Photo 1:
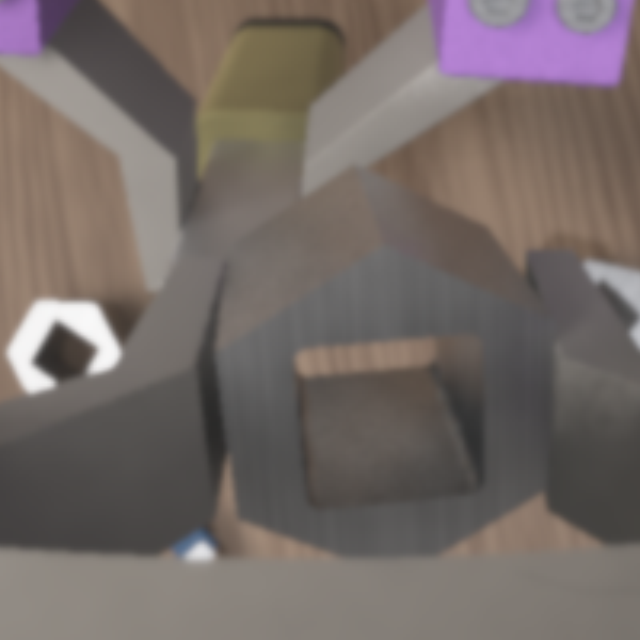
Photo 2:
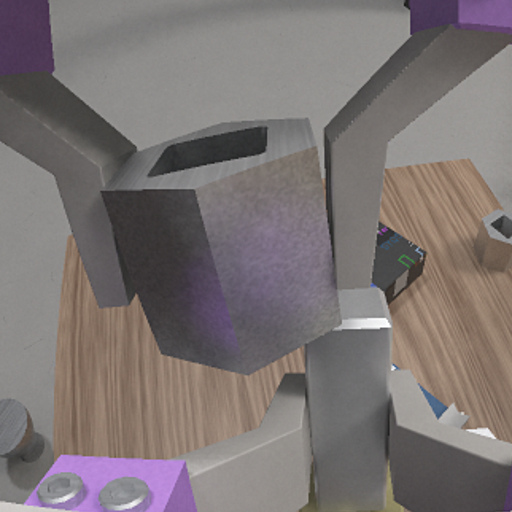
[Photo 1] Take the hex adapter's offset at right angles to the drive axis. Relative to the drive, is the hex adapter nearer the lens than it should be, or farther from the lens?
Nearer
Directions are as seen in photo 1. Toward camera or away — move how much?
7 mm away from the camera.
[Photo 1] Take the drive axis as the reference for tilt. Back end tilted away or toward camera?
toward
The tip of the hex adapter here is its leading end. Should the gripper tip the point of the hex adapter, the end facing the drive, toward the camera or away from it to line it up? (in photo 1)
Toward the camera
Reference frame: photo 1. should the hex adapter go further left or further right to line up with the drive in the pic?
further left
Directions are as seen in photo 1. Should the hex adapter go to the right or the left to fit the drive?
It should go to the left.
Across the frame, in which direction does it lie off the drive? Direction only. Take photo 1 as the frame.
right
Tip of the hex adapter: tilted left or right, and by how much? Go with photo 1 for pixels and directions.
Left by 4°
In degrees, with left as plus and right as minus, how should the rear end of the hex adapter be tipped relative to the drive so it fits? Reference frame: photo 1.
+4°
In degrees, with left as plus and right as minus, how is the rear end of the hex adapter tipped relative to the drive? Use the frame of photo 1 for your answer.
-4°
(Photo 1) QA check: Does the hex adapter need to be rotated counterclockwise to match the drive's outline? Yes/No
No
